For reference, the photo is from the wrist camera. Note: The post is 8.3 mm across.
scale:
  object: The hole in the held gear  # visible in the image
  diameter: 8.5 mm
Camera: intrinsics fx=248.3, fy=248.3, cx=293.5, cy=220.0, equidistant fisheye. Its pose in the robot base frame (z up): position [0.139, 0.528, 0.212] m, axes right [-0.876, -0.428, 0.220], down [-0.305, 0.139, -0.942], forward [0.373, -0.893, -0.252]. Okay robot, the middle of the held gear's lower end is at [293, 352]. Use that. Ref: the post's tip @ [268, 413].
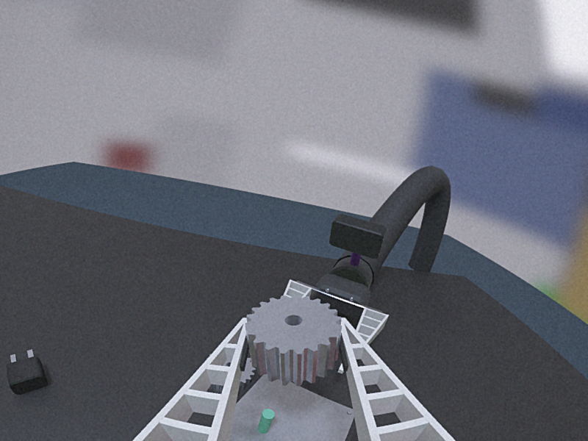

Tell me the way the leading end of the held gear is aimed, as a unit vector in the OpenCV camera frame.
[0.00, 0.97, 0.26]
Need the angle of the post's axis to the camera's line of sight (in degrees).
31°
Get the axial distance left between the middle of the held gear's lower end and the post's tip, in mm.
60.4 mm
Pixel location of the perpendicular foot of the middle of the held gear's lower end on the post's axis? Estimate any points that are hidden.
[287, 358]
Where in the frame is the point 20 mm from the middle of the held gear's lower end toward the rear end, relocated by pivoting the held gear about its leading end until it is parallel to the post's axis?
[302, 325]
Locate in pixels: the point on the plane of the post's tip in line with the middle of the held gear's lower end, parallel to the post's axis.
[273, 408]
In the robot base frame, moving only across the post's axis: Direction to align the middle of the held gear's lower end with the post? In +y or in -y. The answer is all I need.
+y
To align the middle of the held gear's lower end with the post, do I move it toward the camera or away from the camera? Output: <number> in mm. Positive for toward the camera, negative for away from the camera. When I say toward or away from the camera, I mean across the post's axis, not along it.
+6.0
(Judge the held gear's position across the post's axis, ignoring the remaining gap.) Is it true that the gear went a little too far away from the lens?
Yes
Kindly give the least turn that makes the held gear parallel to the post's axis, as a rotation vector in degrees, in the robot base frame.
[6, -11, 0]
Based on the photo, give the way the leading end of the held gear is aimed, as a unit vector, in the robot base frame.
[-0.20, -0.10, -0.98]
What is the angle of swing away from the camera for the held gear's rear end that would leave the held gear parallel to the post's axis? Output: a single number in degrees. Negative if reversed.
+3
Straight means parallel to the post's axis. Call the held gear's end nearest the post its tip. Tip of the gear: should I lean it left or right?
Left.
